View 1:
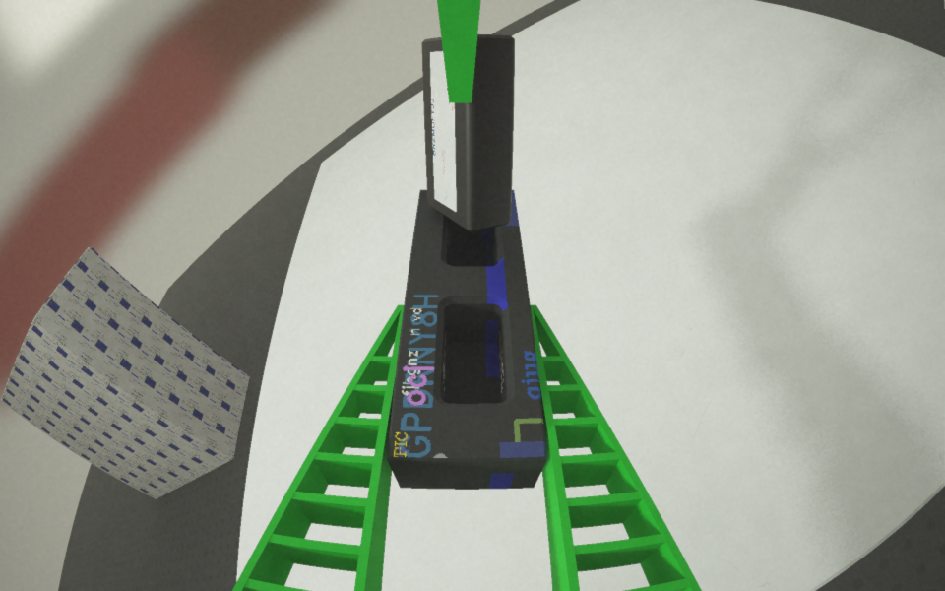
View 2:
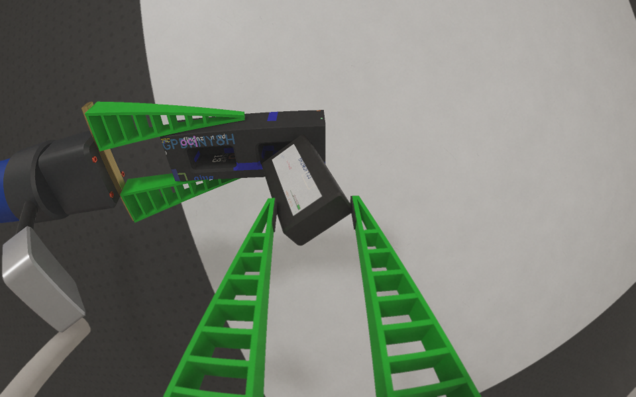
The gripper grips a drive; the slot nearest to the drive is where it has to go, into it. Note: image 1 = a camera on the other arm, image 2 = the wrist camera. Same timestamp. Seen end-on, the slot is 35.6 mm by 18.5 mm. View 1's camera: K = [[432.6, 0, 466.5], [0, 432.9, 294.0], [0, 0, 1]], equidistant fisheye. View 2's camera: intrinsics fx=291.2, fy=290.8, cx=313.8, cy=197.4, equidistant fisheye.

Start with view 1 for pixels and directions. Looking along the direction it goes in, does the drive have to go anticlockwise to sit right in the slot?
No

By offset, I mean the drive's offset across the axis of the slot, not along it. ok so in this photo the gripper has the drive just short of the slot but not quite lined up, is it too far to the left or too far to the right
too far to the left

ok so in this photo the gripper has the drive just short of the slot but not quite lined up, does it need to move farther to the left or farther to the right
farther to the right

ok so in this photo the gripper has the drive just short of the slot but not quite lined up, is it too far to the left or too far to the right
too far to the left

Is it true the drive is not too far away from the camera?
No

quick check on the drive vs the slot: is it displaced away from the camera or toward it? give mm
away from the camera, 3.2 mm

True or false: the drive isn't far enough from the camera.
False

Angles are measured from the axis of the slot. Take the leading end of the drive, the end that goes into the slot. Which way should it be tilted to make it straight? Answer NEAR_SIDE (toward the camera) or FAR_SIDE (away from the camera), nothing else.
FAR_SIDE

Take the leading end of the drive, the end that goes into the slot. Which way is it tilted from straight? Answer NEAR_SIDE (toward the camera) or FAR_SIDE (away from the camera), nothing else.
NEAR_SIDE

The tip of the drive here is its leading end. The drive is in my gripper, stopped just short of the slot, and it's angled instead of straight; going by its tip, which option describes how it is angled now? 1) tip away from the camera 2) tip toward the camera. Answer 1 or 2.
2

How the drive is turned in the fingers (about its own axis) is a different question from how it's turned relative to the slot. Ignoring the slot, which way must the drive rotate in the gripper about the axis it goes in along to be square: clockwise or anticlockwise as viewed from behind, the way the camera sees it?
clockwise
